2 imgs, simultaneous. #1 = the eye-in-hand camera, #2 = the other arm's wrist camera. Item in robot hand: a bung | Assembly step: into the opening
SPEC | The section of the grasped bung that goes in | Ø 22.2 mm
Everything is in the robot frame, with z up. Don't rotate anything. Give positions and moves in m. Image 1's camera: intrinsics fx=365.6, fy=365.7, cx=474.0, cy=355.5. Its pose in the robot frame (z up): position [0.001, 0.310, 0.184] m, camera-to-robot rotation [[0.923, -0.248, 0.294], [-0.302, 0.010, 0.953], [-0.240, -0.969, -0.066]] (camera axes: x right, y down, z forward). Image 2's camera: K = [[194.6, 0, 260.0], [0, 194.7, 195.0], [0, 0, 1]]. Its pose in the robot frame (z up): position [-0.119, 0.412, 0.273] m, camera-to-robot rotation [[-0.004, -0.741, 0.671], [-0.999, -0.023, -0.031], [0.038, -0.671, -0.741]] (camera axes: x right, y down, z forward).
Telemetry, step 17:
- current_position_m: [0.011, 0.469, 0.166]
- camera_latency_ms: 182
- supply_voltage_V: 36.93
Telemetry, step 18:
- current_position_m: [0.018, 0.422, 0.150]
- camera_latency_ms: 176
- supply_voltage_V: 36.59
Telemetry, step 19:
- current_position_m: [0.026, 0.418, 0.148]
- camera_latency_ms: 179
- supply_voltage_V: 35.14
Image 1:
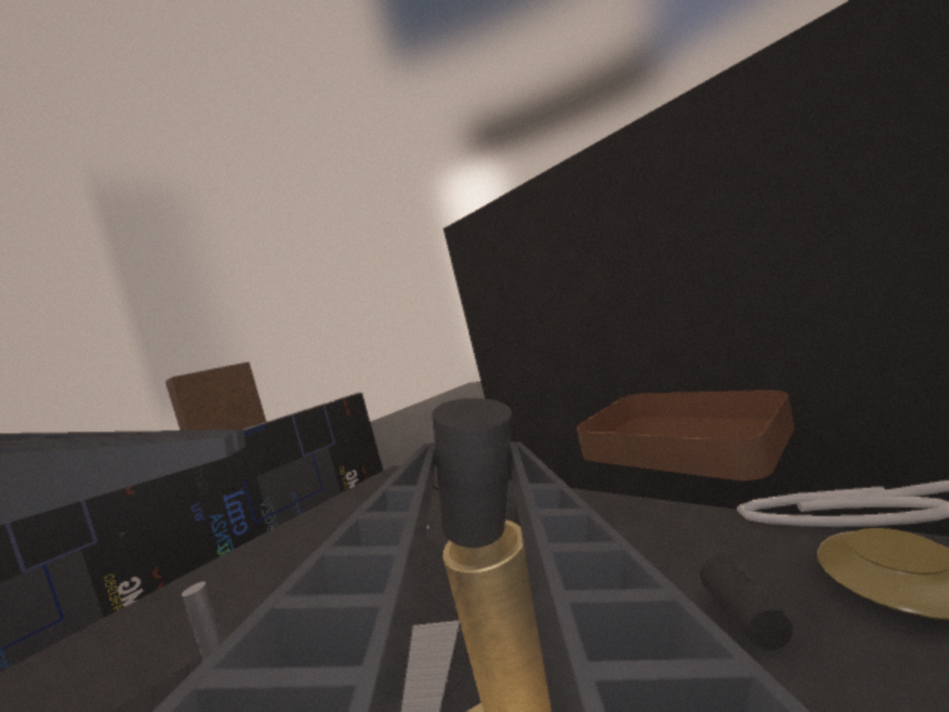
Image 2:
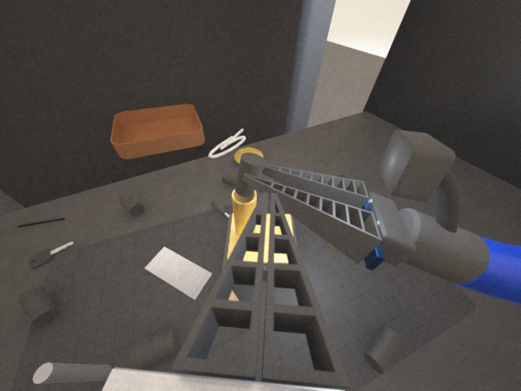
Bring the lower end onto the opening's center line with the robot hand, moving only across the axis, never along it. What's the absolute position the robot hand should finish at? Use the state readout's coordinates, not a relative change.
[0.028, 0.418, 0.148]
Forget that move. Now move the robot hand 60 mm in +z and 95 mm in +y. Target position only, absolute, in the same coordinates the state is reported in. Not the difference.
[0.026, 0.513, 0.208]
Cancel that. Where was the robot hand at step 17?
[0.011, 0.469, 0.166]
